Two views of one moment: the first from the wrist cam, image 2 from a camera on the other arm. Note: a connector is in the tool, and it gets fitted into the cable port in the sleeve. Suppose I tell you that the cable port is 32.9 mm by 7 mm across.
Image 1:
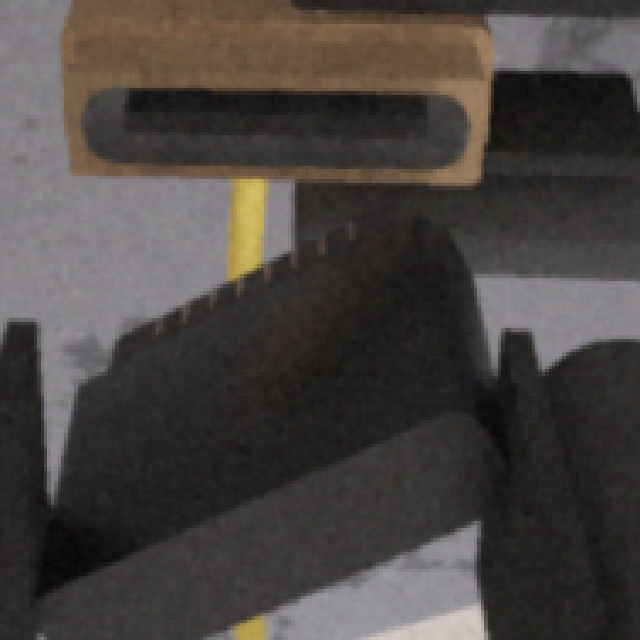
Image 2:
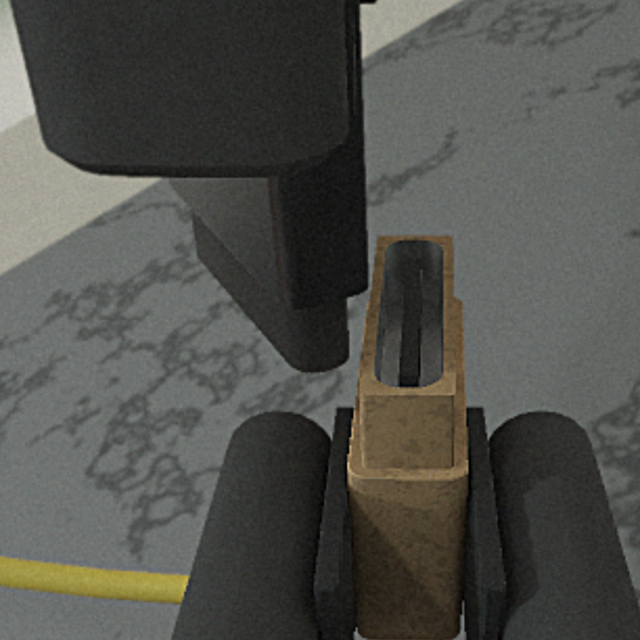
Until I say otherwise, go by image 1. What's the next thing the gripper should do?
Twist the connector 30.3° clockwise, as seen from its tail end. Shift the connector 16 mm to the near side. Then push it straight in.

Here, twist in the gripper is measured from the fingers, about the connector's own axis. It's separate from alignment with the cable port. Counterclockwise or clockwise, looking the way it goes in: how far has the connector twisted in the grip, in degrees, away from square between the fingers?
counterclockwise, 30.3 degrees

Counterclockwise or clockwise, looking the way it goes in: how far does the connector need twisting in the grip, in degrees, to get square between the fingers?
clockwise, 30.3 degrees
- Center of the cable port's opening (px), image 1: (275, 129)
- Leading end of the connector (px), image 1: (271, 296)
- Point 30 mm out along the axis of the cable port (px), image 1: (272, 297)
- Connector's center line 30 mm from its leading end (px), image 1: (267, 487)
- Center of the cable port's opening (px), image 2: (411, 305)
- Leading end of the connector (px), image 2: (267, 302)
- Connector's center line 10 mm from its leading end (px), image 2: (258, 215)
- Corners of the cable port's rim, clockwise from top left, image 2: (386, 239), (443, 240), (443, 388), (371, 387)
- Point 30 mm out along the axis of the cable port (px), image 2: (411, 9)
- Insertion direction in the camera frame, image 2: [0.00, 0.77, 0.63]
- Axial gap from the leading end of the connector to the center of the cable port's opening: 0 mm
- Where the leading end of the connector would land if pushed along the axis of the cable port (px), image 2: (267, 303)
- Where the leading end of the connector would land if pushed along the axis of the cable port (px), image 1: (271, 295)

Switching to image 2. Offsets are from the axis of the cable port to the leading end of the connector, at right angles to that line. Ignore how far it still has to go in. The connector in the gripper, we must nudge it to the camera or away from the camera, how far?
To the camera, 2 mm.
